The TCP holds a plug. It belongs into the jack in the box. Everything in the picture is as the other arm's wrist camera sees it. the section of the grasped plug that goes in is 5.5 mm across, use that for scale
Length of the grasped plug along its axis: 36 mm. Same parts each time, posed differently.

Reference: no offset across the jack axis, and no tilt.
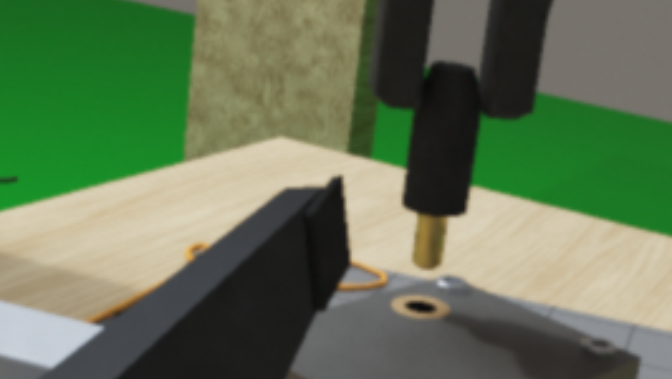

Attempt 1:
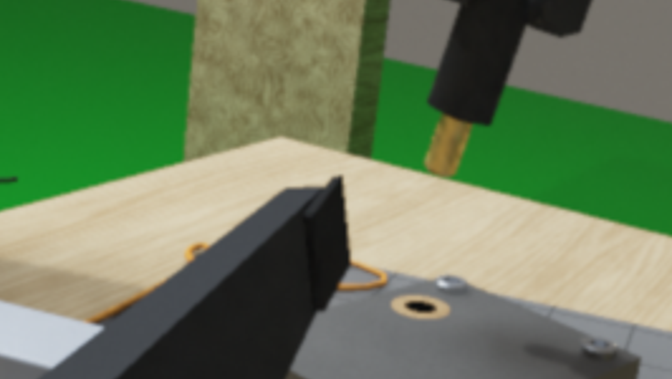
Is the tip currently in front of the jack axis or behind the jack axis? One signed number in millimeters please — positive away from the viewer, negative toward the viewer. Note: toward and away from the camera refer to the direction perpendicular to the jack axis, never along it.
-2.6

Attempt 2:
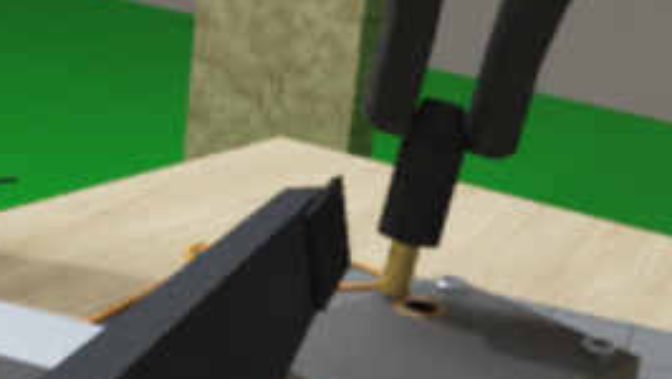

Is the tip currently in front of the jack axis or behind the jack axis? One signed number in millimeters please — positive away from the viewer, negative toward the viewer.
2.2
